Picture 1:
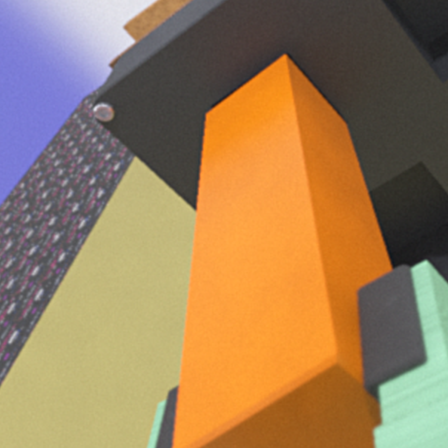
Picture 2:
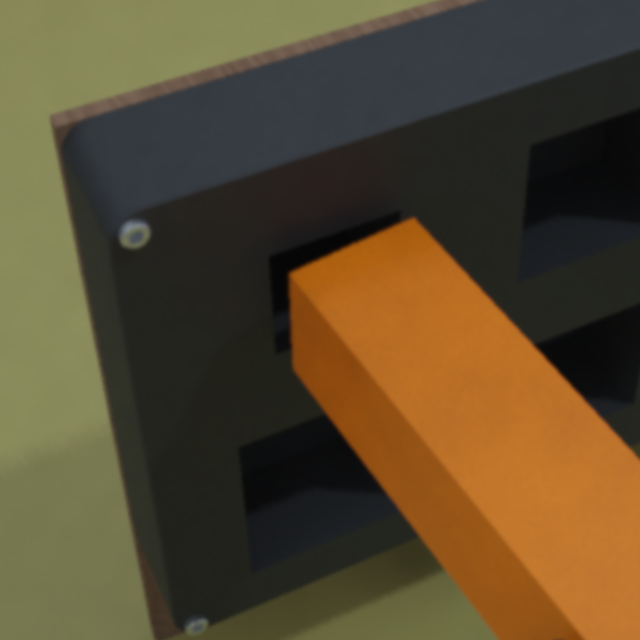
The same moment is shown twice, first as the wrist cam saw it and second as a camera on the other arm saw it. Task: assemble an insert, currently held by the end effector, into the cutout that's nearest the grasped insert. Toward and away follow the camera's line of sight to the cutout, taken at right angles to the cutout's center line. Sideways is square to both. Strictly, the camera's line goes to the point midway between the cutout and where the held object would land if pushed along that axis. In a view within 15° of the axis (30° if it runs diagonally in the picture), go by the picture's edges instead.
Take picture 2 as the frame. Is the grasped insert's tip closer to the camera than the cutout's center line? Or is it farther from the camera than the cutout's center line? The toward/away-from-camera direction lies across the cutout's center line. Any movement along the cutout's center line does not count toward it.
Closer
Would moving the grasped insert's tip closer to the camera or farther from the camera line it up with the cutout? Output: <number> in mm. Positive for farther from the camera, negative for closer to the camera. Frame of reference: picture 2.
1.4
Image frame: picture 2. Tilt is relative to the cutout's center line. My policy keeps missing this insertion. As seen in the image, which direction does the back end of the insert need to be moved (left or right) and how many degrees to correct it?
Left, 5 degrees
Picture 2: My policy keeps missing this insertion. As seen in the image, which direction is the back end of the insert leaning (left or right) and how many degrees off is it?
Right, 5 degrees
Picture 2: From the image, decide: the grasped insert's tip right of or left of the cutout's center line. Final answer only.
Right
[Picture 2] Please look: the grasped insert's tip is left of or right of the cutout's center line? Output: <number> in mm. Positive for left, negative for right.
-1.5
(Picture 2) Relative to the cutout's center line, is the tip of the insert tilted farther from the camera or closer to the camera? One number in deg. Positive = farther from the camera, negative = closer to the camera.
-4
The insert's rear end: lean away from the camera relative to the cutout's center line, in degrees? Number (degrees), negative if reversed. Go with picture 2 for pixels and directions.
4
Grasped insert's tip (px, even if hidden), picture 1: (277, 117)
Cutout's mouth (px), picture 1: (279, 114)
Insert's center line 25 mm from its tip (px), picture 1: (282, 158)
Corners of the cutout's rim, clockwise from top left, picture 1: (210, 106), (287, 52), (347, 122), (272, 170)
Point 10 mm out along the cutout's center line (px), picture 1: (278, 130)
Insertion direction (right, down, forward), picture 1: [-0.01, -0.49, 0.87]
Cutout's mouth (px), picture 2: (337, 283)
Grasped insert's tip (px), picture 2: (350, 292)
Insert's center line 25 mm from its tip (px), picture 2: (413, 367)
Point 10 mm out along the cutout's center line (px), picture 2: (356, 313)
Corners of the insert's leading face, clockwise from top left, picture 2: (290, 272), (408, 219), (404, 310), (294, 363)
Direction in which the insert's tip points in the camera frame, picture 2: [-0.52, -0.58, 0.63]
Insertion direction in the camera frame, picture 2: [-0.43, -0.59, 0.68]
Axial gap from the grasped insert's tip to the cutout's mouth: 5.4 mm
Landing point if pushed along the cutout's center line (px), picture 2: (340, 276)
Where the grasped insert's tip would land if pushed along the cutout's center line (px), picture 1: (278, 109)
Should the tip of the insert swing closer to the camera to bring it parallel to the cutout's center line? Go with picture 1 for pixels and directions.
Yes
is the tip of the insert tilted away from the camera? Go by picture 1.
yes
